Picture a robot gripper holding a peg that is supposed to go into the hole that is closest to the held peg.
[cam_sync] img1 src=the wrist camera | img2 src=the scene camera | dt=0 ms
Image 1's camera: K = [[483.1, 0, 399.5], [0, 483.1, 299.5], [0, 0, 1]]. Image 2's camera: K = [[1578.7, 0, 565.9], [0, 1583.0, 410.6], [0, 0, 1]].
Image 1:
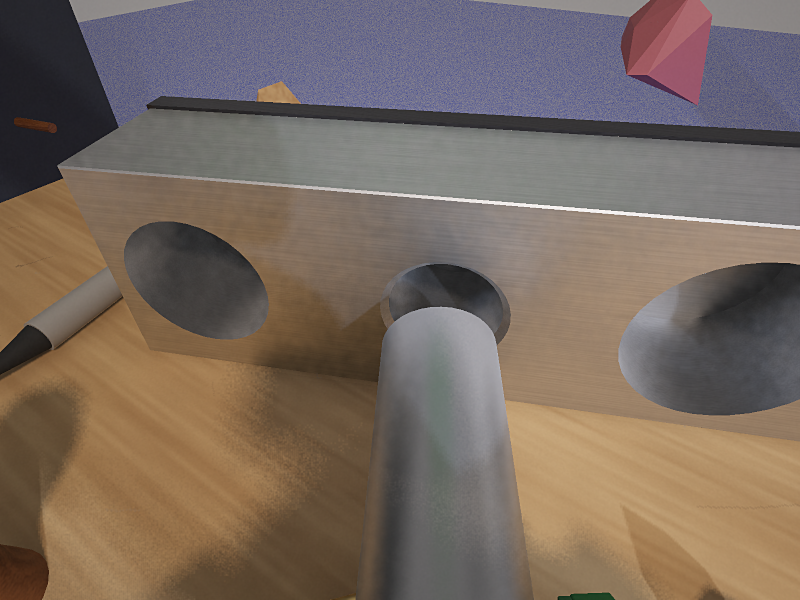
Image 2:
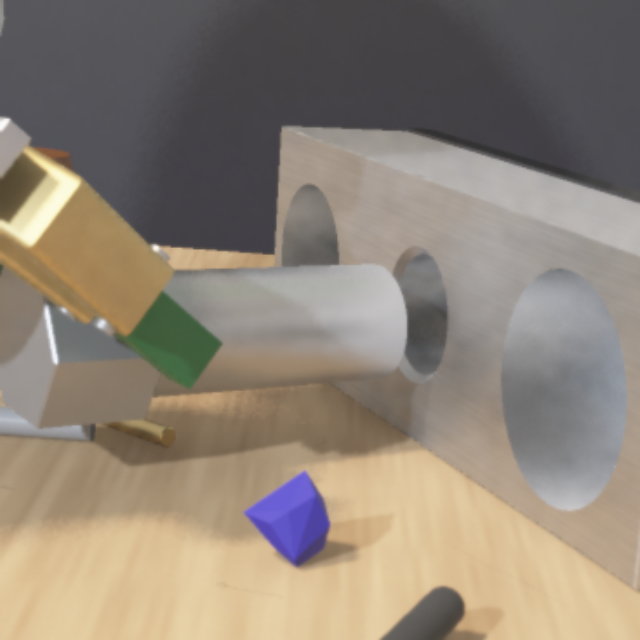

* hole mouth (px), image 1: (443, 315)
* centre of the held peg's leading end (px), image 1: (438, 349)
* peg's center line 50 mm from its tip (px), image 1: (442, 560)
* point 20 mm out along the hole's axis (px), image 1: (434, 371)
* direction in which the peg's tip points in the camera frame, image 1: [0.05, -0.65, 0.76]
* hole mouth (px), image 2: (416, 314)
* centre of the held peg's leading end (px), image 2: (375, 321)
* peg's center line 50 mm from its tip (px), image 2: (190, 332)
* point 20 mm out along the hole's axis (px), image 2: (343, 316)
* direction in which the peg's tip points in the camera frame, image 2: [0.77, -0.08, 0.63]
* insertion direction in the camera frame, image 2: [0.85, -0.05, 0.52]
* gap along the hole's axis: 11.3 mm
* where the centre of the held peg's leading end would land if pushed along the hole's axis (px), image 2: (416, 320)
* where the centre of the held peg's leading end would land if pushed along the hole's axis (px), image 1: (443, 319)
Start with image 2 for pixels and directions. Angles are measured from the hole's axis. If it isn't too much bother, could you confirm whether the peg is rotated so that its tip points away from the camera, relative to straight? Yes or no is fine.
Yes
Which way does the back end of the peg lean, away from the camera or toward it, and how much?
Toward the camera, 7.8 degrees.
